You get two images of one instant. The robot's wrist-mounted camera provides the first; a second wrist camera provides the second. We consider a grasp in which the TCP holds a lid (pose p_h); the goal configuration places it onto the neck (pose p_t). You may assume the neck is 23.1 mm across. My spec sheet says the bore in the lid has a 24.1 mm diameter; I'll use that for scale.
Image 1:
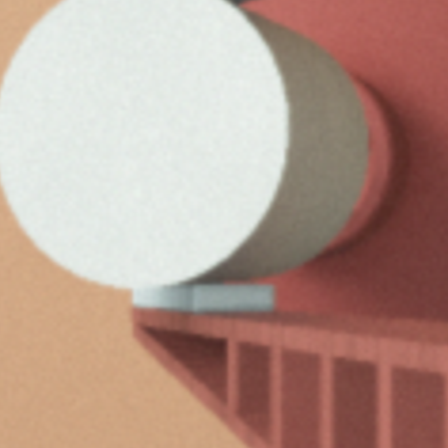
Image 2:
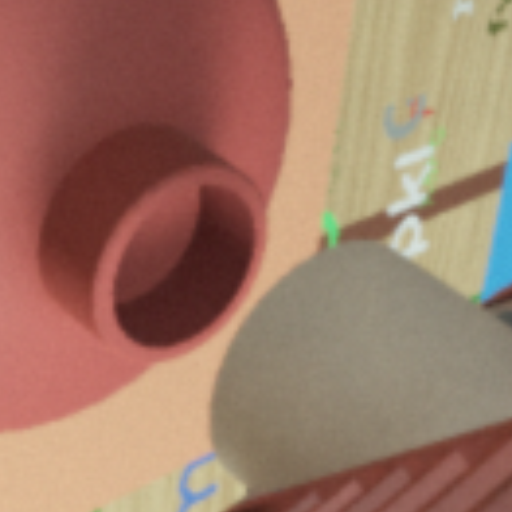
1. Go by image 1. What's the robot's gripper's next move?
It's lined up and straight, so push it straight on.
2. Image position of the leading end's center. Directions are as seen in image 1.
(242,150)
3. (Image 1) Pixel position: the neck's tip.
(294,158)
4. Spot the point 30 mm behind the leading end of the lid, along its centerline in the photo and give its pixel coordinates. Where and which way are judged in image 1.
(140,132)
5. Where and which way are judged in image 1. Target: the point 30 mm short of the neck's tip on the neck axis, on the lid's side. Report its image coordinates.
(216,143)
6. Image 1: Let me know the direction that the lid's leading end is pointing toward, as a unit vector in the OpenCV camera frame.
[0.36, 0.00, 0.93]
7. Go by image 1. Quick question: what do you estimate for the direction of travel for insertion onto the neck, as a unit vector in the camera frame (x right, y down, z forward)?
[0.35, 0.00, 0.94]
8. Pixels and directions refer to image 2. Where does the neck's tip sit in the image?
(185,268)
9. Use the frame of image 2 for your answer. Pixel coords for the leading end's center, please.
(314,364)
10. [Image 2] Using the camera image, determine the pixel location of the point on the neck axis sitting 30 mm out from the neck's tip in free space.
(378,413)
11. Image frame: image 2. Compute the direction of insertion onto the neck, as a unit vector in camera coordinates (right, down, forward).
[-0.66, -0.54, 0.52]
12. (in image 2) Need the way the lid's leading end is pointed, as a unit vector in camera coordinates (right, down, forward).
[-0.67, -0.54, 0.51]
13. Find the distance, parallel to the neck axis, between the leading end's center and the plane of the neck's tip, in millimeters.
20.4 mm
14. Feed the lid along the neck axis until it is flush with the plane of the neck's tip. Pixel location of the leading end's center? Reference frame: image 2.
(187,269)
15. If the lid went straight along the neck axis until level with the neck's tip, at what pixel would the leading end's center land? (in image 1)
(292,160)
